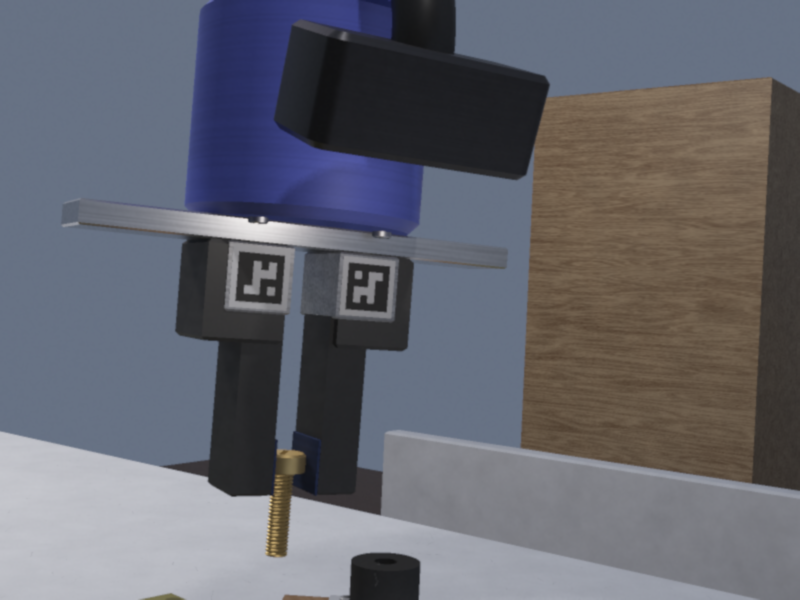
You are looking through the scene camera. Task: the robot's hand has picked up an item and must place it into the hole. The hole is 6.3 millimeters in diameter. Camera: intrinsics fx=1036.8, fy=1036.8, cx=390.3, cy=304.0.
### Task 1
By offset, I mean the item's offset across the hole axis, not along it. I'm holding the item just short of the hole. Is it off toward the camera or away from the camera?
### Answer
It's off toward the camera.
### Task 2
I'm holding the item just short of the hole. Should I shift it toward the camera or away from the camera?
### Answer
I should shift it away from the camera.
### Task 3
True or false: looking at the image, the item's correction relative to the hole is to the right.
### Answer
True
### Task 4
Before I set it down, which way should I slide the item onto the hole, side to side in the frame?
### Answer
Right
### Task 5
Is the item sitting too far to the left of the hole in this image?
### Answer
Yes
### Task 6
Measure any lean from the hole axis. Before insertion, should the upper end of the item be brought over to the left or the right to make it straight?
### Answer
left
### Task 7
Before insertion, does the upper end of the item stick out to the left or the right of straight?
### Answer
right
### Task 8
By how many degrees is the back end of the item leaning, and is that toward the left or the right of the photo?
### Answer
2°, toward the right.
